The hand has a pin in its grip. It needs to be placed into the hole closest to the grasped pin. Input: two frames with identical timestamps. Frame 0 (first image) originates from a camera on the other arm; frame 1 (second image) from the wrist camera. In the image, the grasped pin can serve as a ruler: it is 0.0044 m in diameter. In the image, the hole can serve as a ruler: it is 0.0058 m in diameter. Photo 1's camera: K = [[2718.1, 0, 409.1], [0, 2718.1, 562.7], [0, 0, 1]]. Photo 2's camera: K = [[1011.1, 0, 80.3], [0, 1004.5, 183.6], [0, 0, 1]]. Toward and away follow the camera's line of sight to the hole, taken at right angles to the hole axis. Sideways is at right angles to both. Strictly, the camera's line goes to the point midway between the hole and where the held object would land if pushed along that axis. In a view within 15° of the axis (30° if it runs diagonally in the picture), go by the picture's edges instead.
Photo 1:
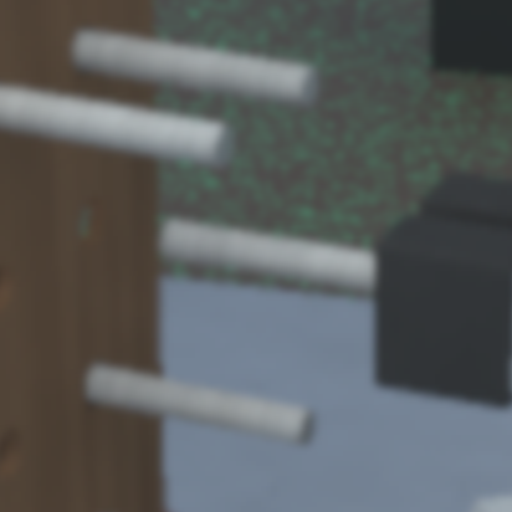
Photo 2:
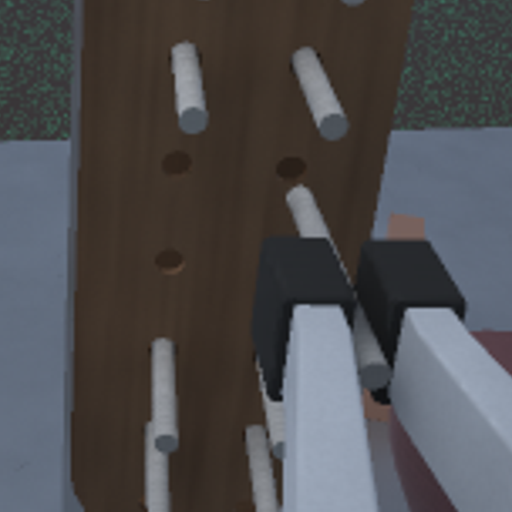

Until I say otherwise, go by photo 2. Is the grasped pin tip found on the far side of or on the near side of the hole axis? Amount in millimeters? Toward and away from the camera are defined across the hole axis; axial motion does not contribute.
far side, 0.2 mm
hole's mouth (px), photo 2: (291, 170)
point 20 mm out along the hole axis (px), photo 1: (243, 250)
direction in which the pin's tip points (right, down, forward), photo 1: [-0.94, -0.19, 0.29]
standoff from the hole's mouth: 10.4 mm
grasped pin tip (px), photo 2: (299, 197)
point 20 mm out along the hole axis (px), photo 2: (307, 222)
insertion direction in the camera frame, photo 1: [-0.92, -0.21, 0.34]
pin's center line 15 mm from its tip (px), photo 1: (287, 258)
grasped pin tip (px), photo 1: (169, 238)
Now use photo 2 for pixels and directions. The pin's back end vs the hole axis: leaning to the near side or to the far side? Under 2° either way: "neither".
neither
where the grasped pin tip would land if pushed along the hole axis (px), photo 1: (91, 224)
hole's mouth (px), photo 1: (91, 222)
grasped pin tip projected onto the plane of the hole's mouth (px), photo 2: (291, 171)
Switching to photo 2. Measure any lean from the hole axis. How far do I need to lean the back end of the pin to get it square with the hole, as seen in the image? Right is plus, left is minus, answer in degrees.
-3°
